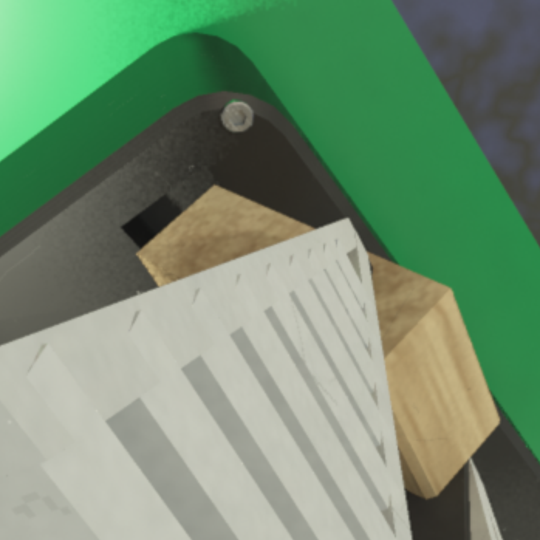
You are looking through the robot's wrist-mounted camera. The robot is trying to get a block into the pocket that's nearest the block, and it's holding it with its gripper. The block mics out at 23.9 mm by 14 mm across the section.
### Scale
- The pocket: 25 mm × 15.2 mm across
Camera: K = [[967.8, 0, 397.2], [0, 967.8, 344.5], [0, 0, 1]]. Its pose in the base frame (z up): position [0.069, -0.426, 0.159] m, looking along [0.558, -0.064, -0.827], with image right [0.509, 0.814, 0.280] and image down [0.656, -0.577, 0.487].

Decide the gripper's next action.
Swing the block's rear end 28° to the left and 5° toward the viewer, pivoting on its leading end. Twist it 8° anticlockwise, as seen from its rear end. Move the block 1 mm to the right and 2 mm away from the viewer. Then guide it straight in.
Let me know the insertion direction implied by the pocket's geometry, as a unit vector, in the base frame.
[0.00, 0.00, -1.00]
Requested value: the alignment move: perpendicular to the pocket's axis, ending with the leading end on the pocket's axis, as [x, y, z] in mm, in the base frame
[2.5, 0.5, 0.0]
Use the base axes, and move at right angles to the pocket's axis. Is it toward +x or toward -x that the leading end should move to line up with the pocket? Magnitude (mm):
+x, 2 mm
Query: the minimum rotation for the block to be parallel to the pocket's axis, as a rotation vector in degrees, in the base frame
[24, -15, 0]
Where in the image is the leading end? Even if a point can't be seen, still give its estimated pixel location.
(211, 278)
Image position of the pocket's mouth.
(215, 257)
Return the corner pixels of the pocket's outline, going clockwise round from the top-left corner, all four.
(119, 227), (204, 164), (303, 285), (225, 341)
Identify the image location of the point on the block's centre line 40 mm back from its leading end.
(416, 389)
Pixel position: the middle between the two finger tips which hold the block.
(372, 378)
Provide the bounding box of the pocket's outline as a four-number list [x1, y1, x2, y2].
[119, 164, 303, 341]
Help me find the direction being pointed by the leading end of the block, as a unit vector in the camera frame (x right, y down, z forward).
[-0.71, -0.36, 0.61]
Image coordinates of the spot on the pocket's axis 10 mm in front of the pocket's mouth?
(224, 286)
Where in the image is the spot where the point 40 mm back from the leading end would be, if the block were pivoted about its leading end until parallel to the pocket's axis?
(257, 441)
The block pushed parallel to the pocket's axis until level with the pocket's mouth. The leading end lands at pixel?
(202, 248)
